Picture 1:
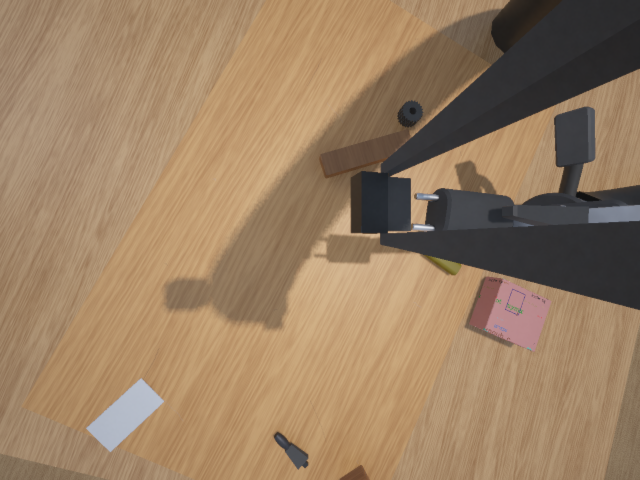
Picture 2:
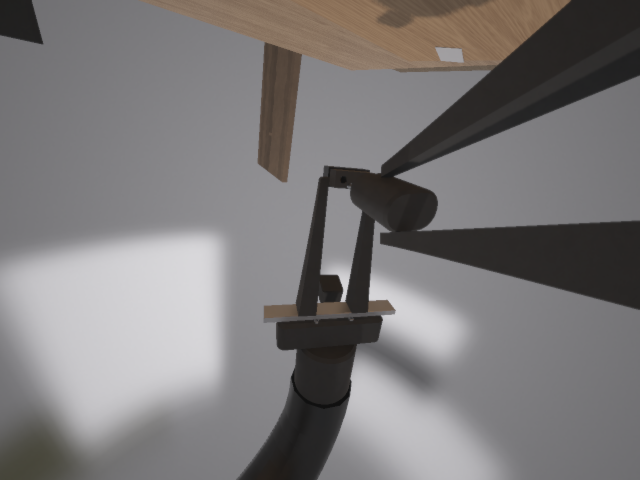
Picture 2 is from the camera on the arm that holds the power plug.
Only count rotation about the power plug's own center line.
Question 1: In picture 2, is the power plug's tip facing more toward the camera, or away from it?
Away

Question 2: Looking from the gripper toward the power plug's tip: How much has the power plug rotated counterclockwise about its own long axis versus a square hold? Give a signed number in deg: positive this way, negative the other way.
8

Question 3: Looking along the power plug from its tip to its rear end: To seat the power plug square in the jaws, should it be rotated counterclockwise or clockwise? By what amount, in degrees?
Counterclockwise, 8°
